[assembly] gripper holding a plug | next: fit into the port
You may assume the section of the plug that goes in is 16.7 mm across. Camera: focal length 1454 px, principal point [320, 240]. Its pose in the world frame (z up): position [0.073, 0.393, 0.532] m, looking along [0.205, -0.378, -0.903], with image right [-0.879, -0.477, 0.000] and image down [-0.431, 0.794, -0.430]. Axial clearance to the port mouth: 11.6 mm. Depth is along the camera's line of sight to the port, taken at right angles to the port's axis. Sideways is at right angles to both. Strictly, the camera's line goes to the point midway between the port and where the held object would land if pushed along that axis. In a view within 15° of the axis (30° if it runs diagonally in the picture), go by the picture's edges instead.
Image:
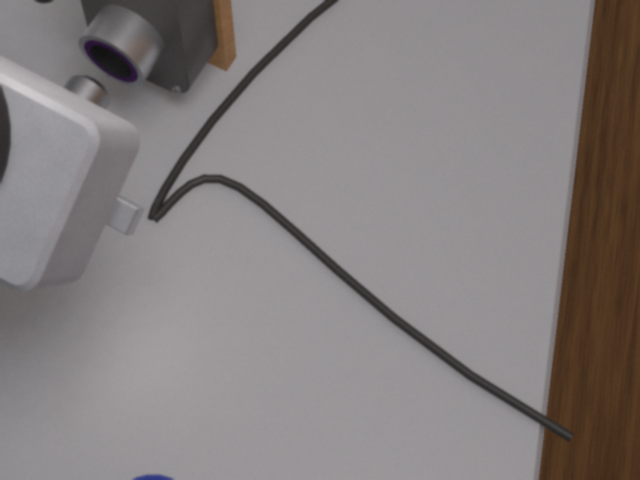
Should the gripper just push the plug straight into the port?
Yes. It's lined up and straight, so guide it straight in.
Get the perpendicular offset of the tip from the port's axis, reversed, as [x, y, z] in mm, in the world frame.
[-0.1, 0.0, 0.0]
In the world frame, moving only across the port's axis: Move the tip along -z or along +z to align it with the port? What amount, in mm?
0.0 mm
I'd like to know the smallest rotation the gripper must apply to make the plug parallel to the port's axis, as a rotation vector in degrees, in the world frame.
[0, 0, 0]
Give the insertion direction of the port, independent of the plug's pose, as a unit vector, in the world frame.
[0.00, -1.00, 0.00]
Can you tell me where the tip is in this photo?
[93, 85]
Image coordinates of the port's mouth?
[110, 61]
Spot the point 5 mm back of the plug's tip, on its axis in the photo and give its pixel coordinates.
[86, 96]
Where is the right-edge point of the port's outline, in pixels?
[130, 75]
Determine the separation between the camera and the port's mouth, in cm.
53.5 cm
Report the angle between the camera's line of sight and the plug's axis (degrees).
67°
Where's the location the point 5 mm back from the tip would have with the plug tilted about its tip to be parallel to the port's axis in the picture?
[86, 96]
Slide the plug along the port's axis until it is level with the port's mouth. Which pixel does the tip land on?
[110, 61]
